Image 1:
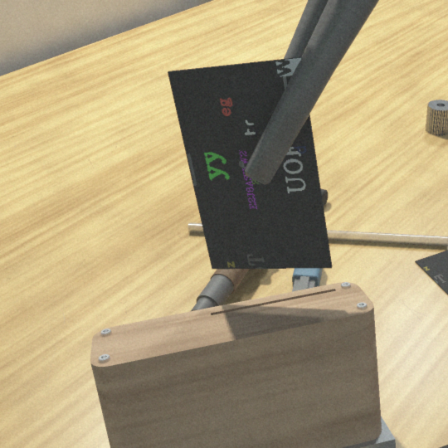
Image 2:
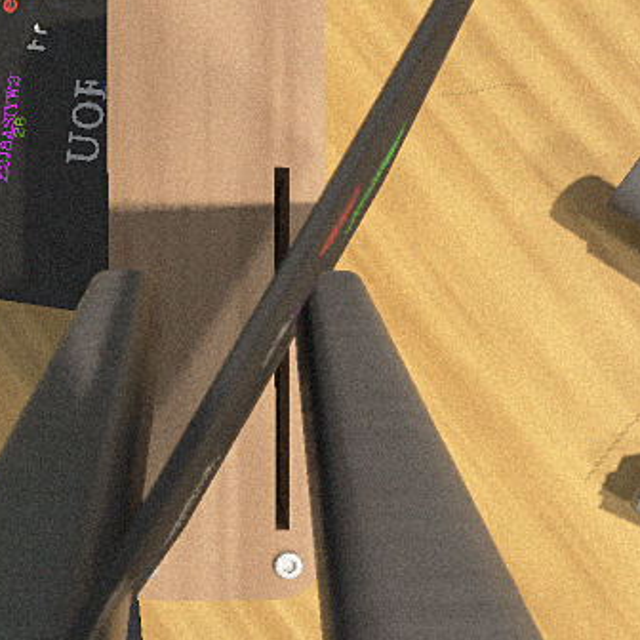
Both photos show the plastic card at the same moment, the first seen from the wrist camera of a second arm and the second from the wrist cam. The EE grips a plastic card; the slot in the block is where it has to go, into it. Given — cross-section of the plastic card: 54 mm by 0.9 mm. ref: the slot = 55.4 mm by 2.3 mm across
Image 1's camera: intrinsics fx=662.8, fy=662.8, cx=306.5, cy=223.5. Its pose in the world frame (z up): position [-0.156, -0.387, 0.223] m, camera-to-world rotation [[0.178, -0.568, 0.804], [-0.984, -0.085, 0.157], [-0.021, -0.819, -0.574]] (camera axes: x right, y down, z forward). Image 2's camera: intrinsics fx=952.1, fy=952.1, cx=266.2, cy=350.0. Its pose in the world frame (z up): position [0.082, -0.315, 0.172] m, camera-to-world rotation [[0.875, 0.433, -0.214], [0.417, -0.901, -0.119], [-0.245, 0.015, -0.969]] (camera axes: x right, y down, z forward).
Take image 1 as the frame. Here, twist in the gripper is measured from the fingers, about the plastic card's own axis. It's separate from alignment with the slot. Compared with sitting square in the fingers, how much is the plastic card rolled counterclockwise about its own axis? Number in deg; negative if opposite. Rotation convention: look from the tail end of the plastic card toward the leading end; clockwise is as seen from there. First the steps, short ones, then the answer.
Across its leading end, its midline runs from (215,268) to (328,267)
Square in the fingers, that would run from (211,283) to (328,254)
So it's rolled about 30° clockwise
Final answer: -30
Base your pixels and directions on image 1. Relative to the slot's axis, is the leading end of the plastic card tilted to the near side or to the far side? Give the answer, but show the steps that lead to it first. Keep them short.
If it were straight, the plastic card would be seen about 67° from end-on
It's seen about 64° from end-on
Its tail end leans 67 - 64 = 3° to the near side, so its leading end points to the far side
Final answer: far side
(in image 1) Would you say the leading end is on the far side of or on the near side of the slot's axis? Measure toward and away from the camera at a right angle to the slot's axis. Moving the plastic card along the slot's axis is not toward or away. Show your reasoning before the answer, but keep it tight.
Leading end at (270,268), slot at (274,301)
Gap along the axis ≈ 16.0 mm
Pushed straight in, it lands at (274,302)
Its miss has a component of 0.7 px to the near side
Scale that way ≈ 1.02 px/mm
Offset = 0.7 / 1.02 = 0.7 mm
Final answer: near side
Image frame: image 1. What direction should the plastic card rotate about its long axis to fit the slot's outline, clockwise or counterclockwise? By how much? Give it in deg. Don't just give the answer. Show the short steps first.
Across its leading end, its midline runs from (215,268) to (328,267)
Matched to the slot, that would run from (211,283) to (328,254)
So it's rolled about 30° clockwise
Final answer: 30° counterclockwise
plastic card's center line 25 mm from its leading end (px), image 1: (260,214)
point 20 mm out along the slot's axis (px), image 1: (269,259)
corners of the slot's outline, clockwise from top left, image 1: (210,313), (334,288), (336,290), (211,315)
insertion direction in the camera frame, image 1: [0.09, 0.94, 0.34]
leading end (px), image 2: (282,351)
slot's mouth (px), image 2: (282,349)
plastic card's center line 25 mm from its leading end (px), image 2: (284,340)
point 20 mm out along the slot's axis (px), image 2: (289,351)
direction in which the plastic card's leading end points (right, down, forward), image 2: [0.01, 0.05, 1.00]
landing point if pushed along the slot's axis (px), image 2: (277,349)
